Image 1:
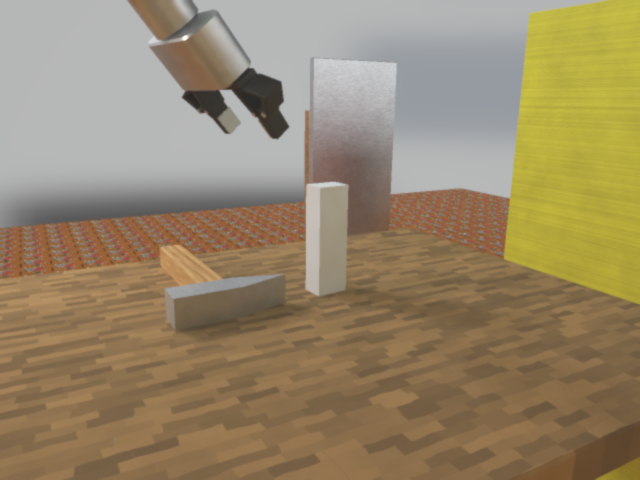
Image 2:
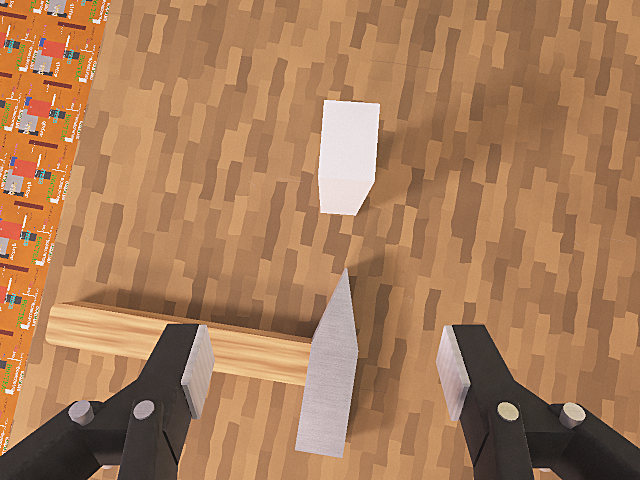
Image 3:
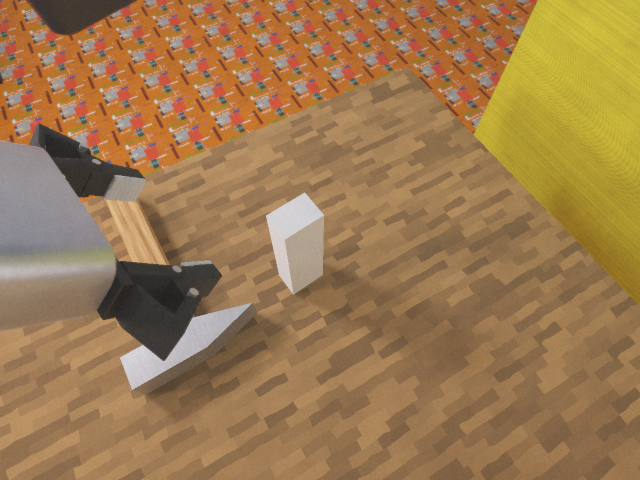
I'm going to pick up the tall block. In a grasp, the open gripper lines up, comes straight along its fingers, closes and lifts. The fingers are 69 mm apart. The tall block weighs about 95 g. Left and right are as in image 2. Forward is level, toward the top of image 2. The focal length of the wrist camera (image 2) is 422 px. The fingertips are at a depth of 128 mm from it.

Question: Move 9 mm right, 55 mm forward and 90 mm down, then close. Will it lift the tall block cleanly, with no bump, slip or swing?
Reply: No

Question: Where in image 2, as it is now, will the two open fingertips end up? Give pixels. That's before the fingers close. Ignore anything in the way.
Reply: [277, 208] and [408, 207]

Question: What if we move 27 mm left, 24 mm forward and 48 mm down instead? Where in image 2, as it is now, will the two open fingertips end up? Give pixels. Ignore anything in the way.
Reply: [179, 266] and [343, 266]

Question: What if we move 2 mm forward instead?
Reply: [211, 336] and [439, 337]

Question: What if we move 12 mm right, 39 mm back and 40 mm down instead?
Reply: [266, 426] and [444, 427]

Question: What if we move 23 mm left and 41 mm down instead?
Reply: [180, 325] and [352, 325]
